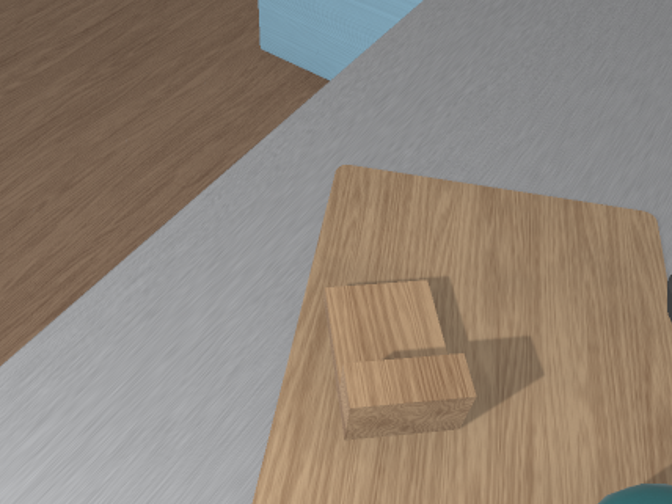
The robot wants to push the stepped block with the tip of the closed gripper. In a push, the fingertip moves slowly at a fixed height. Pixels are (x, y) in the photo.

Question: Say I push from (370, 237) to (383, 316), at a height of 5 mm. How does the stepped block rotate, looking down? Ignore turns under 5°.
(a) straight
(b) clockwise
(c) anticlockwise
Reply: a
